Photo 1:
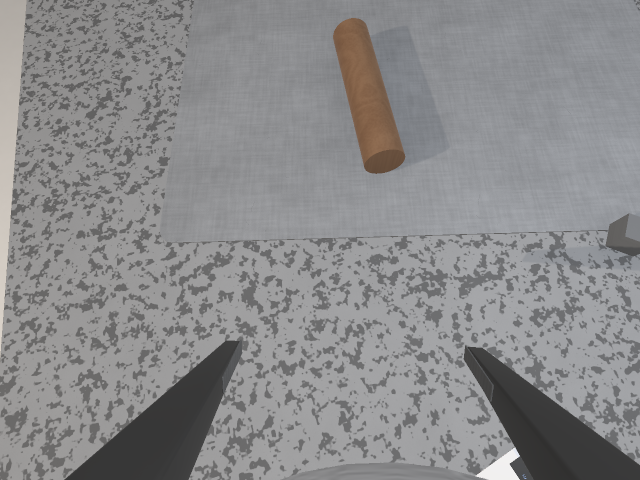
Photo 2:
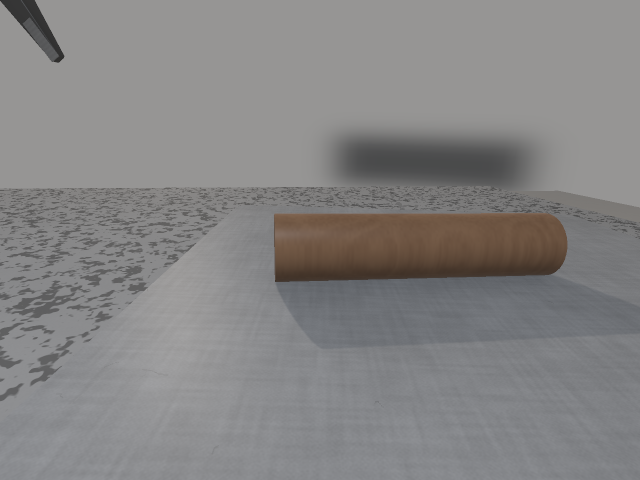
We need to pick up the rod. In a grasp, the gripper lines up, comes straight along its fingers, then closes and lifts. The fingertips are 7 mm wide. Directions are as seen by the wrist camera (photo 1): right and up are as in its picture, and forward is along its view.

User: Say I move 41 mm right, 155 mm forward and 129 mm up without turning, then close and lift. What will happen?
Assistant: It's held firmly, and lifts cleanly.

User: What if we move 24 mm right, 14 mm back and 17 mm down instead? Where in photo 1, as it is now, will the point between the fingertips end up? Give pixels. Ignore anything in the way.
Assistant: (413, 401)

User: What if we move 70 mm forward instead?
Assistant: (342, 316)
